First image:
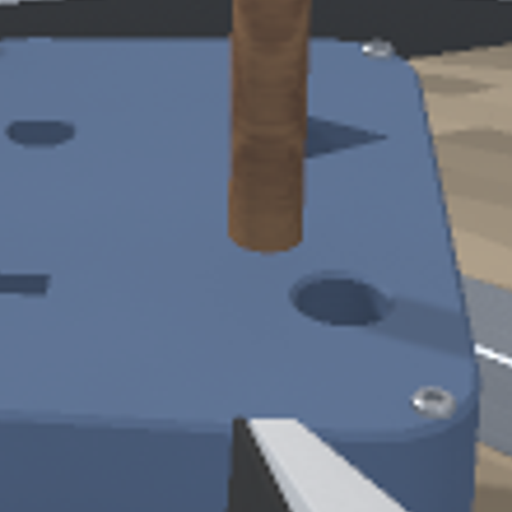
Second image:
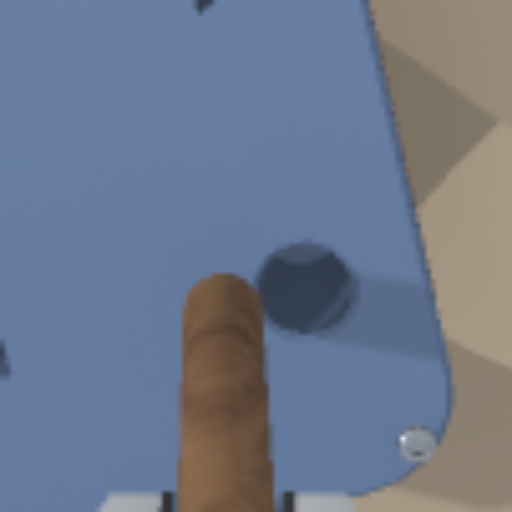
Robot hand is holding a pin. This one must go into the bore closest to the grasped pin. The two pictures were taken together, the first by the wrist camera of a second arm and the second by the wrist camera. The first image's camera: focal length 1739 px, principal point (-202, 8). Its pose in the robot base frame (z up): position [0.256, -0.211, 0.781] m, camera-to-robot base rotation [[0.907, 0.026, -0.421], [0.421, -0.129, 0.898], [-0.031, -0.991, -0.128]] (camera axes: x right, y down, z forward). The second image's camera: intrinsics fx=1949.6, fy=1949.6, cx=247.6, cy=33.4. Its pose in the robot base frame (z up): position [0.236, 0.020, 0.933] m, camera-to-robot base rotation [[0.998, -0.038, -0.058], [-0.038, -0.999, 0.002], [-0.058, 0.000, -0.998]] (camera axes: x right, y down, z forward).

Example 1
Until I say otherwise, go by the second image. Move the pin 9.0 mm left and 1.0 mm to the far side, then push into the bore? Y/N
No. That move goes the wrong way. Shift the pin 9.0 mm right and 1.0 mm to the far side. Then guide it straight in.
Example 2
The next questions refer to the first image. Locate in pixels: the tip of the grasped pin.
(265, 234)
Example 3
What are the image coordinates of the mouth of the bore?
(342, 297)
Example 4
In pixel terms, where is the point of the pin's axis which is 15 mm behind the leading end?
(268, 119)
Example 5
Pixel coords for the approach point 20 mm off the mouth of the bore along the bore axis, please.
(346, 144)
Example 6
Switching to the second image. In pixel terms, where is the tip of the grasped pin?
(222, 310)
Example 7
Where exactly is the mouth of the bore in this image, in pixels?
(305, 292)
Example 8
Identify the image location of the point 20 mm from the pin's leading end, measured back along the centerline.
(224, 392)
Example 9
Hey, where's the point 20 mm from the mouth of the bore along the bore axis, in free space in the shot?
(312, 371)
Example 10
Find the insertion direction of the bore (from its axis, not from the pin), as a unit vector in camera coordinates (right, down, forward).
[0.00, -0.27, 0.96]
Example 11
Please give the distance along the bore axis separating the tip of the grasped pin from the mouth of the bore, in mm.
6.5 mm
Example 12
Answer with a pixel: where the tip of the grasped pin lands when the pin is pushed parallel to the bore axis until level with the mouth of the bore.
(223, 286)
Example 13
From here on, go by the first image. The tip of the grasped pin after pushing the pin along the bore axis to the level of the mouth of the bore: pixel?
(265, 281)
